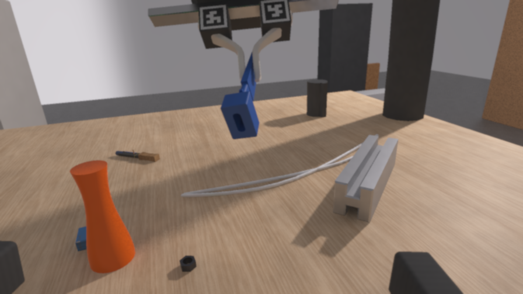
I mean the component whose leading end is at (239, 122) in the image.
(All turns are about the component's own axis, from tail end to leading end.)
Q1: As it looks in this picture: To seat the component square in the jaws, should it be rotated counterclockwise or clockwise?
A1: clockwise

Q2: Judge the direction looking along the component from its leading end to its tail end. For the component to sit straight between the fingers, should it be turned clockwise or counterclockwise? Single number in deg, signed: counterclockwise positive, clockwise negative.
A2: -9

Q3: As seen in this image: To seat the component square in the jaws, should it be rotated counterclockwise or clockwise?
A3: clockwise

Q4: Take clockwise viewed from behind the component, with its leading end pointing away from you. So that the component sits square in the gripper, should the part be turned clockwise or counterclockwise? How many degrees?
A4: counterclockwise, 9°
